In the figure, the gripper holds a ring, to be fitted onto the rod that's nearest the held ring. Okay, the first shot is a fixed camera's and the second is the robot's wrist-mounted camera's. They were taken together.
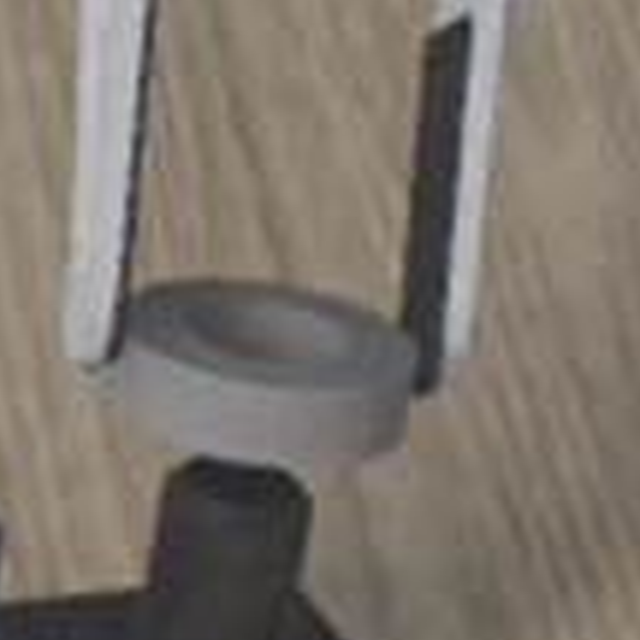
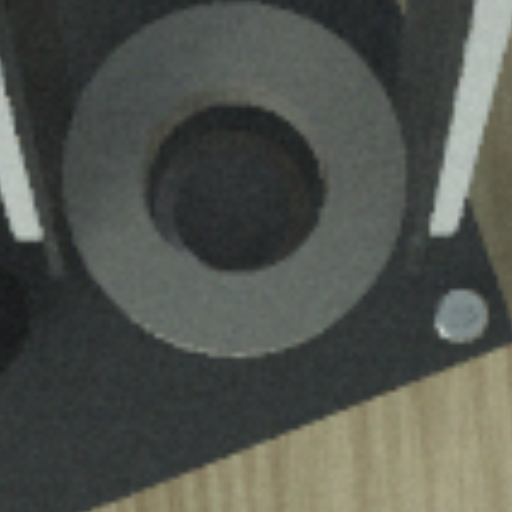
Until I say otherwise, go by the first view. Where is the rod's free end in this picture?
[241, 478]
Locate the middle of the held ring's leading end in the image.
[254, 410]
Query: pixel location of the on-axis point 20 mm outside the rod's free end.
[277, 300]
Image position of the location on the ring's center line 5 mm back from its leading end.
[262, 362]
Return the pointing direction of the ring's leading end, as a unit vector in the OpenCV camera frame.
[-0.12, 0.91, 0.40]
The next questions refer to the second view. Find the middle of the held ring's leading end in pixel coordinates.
[235, 192]
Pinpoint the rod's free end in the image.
[232, 212]
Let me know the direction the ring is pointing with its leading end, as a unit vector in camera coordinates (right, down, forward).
[-0.02, -0.09, 1.00]
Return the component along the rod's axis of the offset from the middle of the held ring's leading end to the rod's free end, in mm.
6.7 mm
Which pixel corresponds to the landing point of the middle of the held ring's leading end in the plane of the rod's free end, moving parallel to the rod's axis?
[235, 192]
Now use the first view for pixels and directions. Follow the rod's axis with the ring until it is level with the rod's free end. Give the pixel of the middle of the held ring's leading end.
[243, 468]
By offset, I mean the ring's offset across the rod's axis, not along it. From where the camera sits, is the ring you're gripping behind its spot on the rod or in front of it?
Behind
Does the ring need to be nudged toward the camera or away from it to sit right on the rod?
Toward it
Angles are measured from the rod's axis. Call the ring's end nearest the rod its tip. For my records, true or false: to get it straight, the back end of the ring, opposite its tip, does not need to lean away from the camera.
True
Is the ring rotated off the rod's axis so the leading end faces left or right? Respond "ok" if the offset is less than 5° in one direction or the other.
ok
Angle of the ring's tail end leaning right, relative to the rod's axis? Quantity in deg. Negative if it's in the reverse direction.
-2
